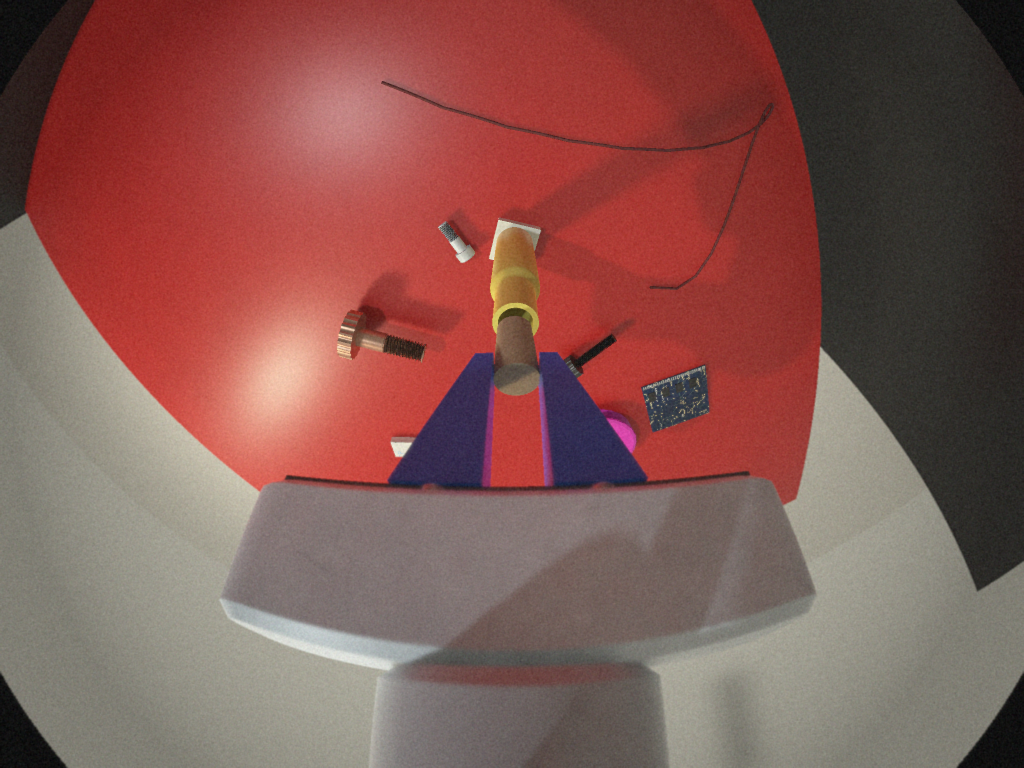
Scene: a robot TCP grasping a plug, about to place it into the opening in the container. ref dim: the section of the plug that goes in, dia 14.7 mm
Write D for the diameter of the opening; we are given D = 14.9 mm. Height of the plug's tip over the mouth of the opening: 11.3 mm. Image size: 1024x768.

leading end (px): (514,330)
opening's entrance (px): (515,323)
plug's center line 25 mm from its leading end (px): (516,376)
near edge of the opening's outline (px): (515,307)
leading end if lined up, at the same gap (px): (515,337)
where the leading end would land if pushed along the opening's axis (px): (514,315)
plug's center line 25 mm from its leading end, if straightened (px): (514,369)

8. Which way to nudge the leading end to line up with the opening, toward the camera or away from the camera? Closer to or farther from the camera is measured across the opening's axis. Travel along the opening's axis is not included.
away

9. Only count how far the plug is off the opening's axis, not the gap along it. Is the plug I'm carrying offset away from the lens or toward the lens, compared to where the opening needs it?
It's offset toward the lens.

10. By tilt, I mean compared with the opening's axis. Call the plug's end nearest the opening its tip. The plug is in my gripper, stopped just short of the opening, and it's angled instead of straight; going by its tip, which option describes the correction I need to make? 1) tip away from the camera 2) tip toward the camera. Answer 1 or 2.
1

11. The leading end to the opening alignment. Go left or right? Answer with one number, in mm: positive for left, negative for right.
-0.5

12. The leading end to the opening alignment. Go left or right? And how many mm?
right, 0.5 mm

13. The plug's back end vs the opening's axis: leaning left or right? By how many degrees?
right, 1.5°
